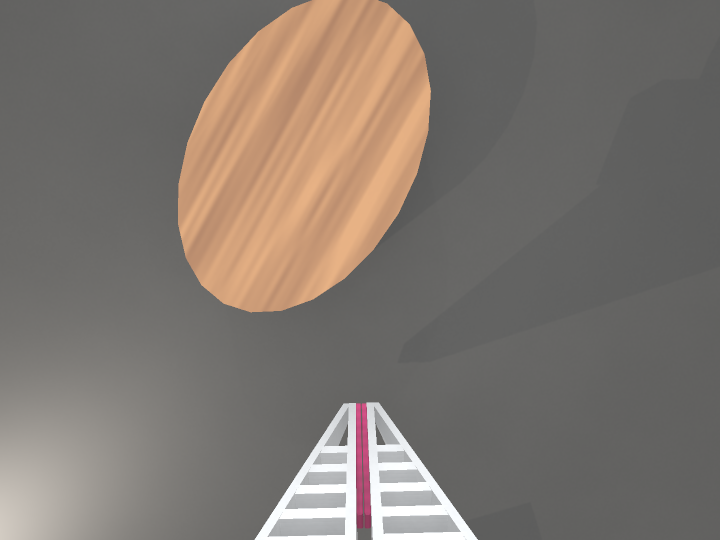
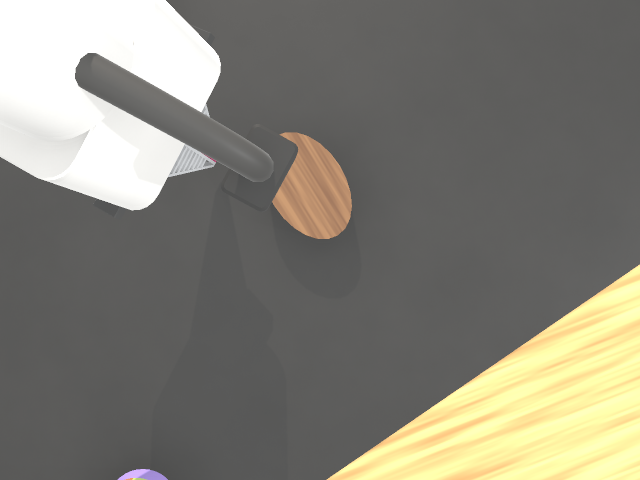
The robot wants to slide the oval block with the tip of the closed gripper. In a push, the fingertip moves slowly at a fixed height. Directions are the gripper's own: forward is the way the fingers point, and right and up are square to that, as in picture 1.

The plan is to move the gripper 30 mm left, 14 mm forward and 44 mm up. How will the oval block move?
It slides, and turns clockwise by about 25° (seen from above).
